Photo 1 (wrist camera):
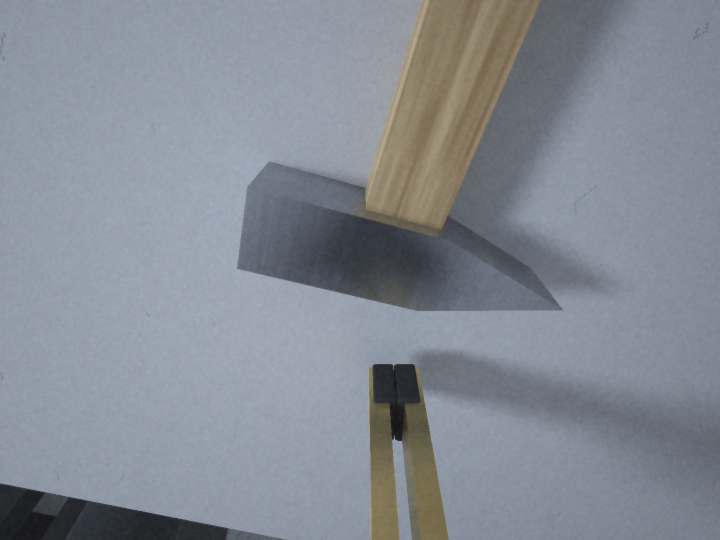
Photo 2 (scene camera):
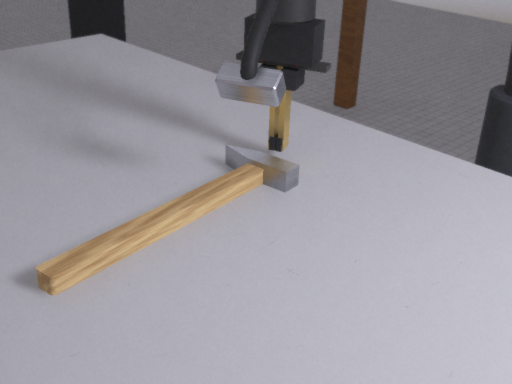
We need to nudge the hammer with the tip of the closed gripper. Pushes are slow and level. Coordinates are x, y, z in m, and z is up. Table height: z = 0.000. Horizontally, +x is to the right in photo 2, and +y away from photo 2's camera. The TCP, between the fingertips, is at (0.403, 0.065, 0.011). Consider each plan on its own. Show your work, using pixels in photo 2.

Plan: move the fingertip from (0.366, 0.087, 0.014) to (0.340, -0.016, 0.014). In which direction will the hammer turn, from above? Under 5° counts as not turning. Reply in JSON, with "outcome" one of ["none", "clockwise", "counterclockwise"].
Center of mass: (250, 175)
Path: (243, 135) to (213, 177)
Looking along the push, its line passes 0.030 m right of the center of mass.
Pushing on the right turns it counterclockwise.
Answer: {"outcome": "counterclockwise"}

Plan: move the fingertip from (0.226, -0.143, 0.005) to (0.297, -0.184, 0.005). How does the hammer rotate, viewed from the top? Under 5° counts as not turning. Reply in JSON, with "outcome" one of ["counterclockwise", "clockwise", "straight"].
Center of mass: (250, 175)
Path: (50, 256) to (136, 292)
Looking along the push, its line passes 0.197 m right of the center of mass.
Pushing on the right turns it counterclockwise.
Answer: {"outcome": "counterclockwise"}
